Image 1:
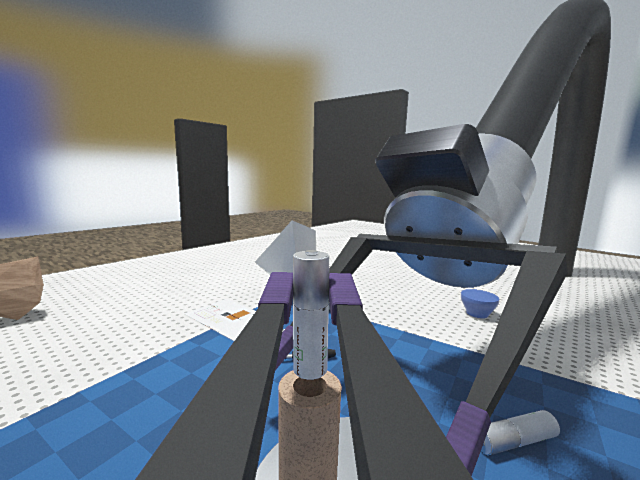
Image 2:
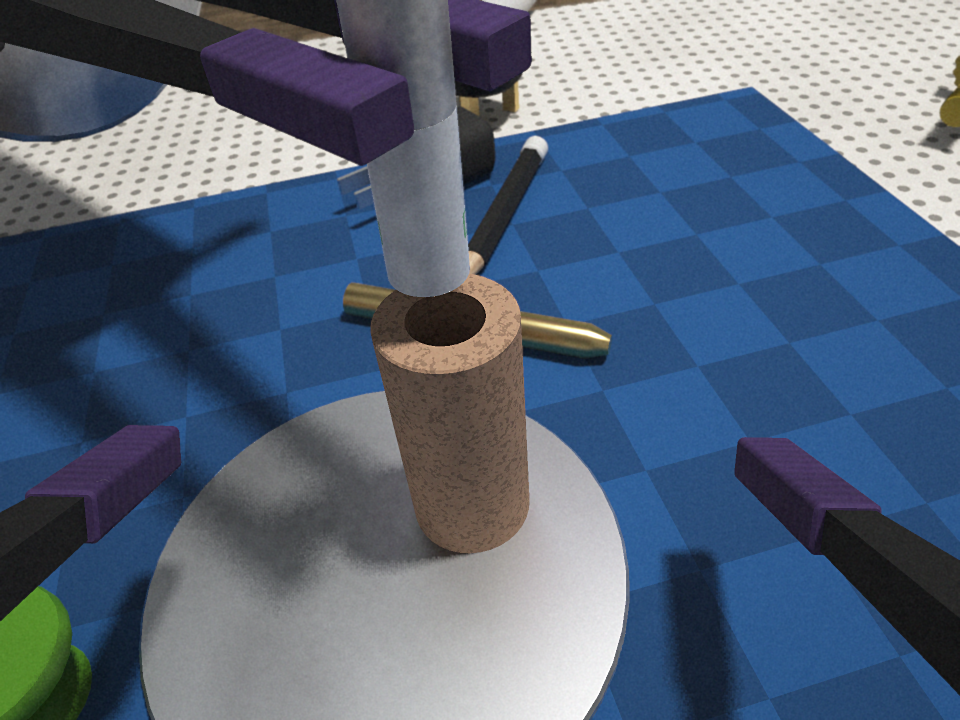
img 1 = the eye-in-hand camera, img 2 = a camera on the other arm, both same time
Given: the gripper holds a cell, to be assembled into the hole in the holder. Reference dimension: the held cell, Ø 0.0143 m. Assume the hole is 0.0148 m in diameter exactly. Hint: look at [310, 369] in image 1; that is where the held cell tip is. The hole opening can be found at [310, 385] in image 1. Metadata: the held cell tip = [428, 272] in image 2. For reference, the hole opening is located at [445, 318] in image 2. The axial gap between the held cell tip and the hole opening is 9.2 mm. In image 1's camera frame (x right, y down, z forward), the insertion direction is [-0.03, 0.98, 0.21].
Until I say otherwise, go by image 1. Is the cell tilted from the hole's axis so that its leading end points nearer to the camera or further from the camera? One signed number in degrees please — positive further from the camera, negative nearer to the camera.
-1

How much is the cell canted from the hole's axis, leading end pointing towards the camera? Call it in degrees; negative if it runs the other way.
1

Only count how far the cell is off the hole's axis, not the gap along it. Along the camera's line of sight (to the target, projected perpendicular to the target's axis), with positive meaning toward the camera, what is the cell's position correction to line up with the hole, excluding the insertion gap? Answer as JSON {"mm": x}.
{"mm": -3}

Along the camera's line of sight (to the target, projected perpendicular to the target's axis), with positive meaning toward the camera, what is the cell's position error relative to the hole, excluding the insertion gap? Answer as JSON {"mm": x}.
{"mm": 3}

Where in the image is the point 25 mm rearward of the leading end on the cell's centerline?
[310, 314]

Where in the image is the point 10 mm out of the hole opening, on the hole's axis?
[310, 364]

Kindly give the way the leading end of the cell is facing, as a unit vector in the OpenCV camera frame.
[-0.01, 0.98, 0.19]

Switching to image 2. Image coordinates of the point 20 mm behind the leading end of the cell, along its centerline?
[415, 169]

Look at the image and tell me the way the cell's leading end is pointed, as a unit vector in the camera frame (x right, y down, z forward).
[0.06, 0.71, 0.70]

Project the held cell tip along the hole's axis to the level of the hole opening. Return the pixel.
[435, 312]

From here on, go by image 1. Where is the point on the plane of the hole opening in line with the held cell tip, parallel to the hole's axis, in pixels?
[309, 389]
